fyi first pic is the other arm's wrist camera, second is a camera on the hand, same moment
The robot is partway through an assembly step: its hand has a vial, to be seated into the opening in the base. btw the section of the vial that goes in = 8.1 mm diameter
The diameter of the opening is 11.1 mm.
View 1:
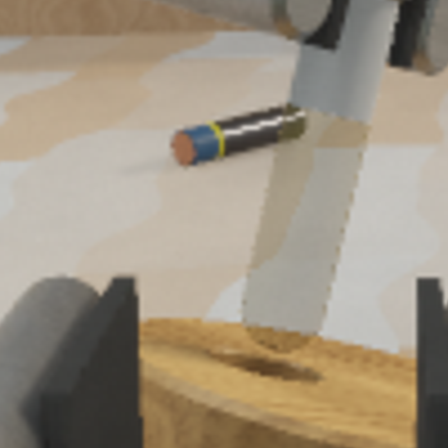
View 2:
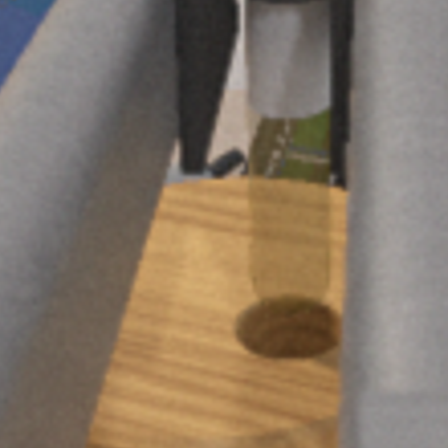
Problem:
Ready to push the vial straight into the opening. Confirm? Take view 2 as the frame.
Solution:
Yes. It's lined up and straight, so push it straight in.
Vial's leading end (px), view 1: [273, 349]
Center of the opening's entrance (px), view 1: [264, 364]
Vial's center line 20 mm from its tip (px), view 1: [320, 148]
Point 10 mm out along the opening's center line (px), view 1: [288, 265]
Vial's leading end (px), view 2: [291, 307]
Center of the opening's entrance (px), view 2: [291, 325]
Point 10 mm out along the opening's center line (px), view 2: [290, 240]
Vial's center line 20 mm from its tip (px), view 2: [289, 131]
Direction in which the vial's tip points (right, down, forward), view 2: [-0.02, 0.95, 0.31]
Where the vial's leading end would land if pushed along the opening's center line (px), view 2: [291, 322]
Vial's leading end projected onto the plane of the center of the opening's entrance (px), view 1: [269, 366]
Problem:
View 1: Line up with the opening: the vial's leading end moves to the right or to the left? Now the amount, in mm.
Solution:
0.5 mm left
